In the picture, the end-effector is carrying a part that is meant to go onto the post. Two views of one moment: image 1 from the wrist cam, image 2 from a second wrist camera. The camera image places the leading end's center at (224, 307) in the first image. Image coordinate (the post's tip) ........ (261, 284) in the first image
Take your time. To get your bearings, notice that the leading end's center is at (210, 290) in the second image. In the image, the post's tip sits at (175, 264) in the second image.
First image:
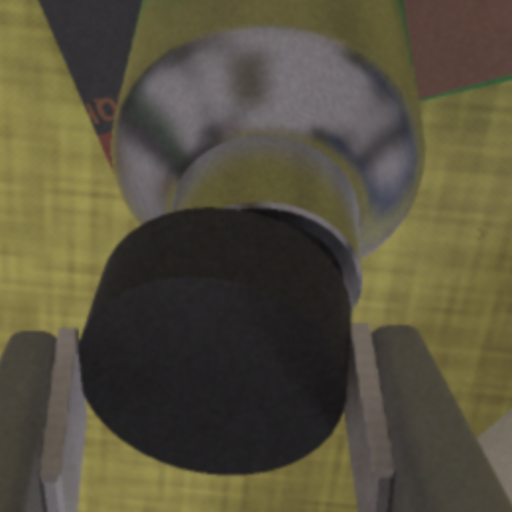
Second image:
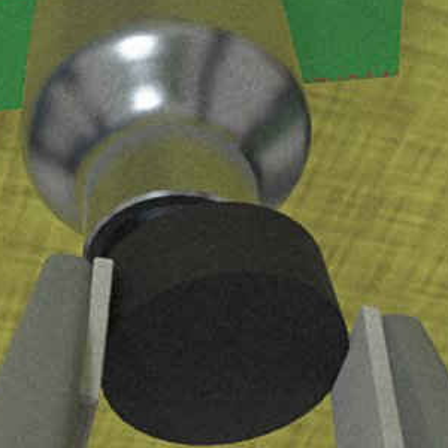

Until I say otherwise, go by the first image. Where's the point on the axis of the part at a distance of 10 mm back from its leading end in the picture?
(211, 373)
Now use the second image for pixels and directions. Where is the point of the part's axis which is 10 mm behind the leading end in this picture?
(224, 355)
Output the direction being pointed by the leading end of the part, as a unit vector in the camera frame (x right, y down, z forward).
[-0.14, -0.59, 0.80]
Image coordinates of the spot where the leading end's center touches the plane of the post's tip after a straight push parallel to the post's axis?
(207, 267)
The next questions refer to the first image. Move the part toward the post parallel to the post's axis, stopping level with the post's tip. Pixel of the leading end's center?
(225, 284)
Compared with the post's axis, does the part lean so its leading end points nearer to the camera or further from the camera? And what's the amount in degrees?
0°
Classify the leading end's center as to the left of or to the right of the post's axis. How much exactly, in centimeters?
0.39 cm left
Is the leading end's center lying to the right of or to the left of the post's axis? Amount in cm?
0.39 cm left
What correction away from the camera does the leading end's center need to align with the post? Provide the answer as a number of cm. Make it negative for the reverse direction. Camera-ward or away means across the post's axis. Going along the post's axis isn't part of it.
-0.03
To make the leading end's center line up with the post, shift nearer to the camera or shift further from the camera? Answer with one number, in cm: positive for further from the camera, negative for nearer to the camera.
-0.03
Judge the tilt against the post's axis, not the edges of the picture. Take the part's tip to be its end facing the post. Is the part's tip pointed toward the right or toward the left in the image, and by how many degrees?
Toward the right, 5°
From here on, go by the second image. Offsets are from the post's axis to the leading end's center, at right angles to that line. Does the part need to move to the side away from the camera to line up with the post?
No
